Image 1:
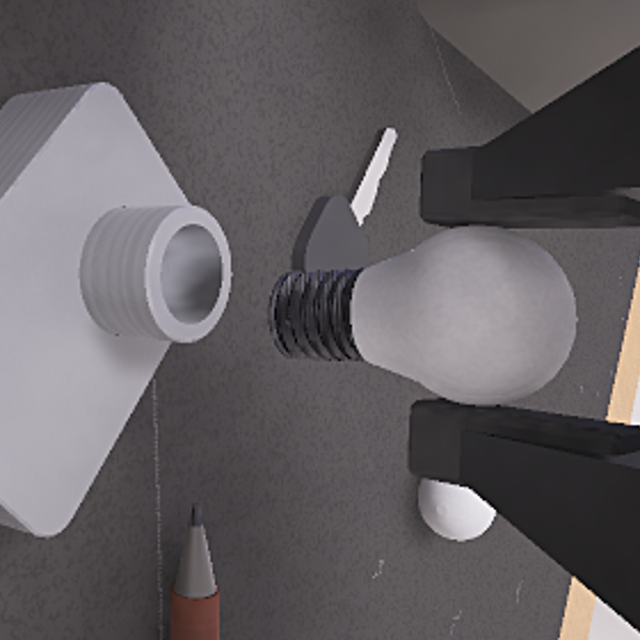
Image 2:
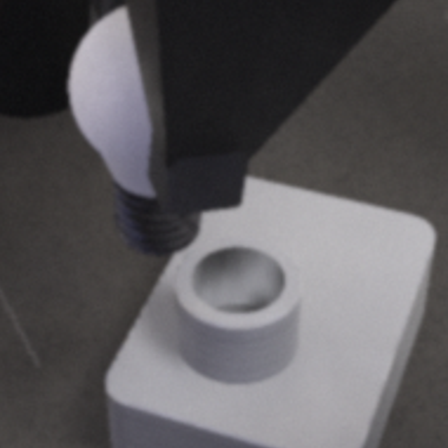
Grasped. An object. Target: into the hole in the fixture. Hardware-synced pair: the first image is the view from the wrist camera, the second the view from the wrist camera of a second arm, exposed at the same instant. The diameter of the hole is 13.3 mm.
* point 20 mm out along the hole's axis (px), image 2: x=239, y=171
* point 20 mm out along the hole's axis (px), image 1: x=327, y=280
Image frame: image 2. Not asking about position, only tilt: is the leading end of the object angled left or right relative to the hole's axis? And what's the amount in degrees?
left, 1°
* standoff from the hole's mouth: 9.1 mm
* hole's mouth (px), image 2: x=238, y=279
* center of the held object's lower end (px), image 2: x=158, y=226
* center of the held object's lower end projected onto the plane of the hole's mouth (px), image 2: x=160, y=273
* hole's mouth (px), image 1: x=193, y=274
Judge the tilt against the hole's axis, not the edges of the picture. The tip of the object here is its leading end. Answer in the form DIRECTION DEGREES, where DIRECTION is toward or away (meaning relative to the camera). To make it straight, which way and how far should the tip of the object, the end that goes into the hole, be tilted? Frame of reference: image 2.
toward 4
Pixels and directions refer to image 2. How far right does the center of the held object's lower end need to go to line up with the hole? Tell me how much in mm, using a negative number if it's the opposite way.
10.9
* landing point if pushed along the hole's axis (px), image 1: x=234, y=310
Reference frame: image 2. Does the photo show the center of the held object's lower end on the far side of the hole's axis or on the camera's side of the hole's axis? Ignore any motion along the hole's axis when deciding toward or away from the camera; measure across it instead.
far side
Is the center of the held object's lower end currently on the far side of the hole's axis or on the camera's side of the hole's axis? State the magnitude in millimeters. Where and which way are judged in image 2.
far side, 1.4 mm
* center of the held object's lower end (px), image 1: x=290, y=315
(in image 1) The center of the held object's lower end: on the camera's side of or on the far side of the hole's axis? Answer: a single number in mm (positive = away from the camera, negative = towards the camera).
10.0
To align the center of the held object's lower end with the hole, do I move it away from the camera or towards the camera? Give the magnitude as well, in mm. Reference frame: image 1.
towards, 10.0 mm
